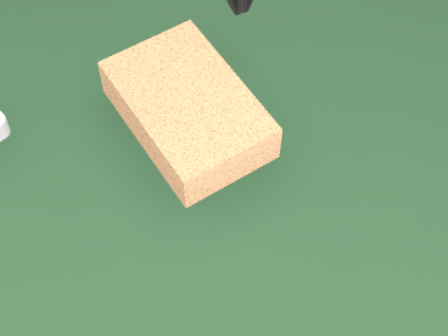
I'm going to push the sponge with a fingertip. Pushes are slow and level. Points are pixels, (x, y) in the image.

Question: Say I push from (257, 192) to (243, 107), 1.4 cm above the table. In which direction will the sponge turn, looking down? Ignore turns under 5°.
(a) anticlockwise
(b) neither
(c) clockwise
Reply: a
